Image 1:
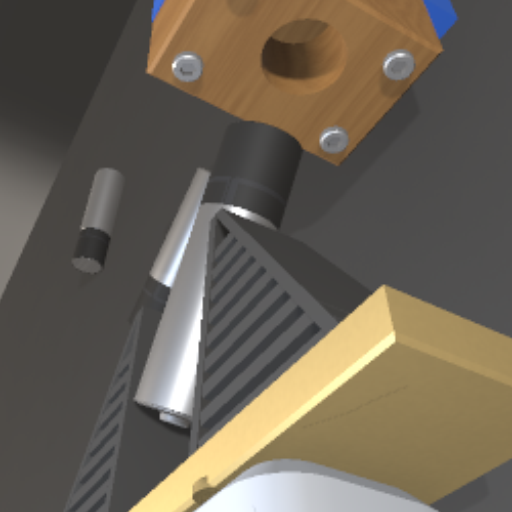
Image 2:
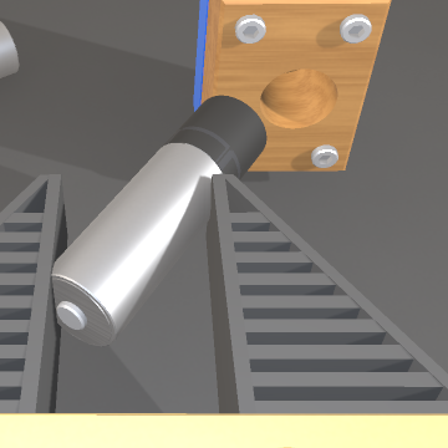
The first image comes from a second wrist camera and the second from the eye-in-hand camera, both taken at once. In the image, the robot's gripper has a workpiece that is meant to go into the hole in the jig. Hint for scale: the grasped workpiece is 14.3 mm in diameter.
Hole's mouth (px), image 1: (303, 58)
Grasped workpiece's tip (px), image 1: (264, 140)
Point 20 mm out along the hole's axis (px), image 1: (313, 127)
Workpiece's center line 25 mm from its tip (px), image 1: (222, 270)
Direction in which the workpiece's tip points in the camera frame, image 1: [0.30, -0.92, 0.26]
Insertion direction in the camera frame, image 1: [0.02, -0.71, 0.70]
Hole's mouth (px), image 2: (298, 99)
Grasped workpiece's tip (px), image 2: (232, 127)
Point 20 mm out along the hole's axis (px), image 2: (316, 173)
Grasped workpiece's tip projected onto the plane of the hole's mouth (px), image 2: (228, 100)
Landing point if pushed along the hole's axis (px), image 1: (262, 114)

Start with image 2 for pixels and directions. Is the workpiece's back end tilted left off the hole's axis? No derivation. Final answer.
Yes

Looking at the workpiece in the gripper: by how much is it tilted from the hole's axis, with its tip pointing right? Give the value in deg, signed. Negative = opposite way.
31

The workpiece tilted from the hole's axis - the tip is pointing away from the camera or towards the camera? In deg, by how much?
11° away

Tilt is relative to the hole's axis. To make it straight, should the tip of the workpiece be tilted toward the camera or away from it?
The tip should be tilted 11° toward the camera.

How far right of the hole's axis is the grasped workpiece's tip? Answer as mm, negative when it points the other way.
-13.0

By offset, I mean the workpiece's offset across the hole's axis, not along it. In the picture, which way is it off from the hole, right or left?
left

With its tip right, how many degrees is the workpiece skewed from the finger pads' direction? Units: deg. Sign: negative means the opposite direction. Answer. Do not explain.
33

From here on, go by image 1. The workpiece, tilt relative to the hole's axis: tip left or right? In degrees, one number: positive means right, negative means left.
21

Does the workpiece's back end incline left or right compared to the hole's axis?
Left
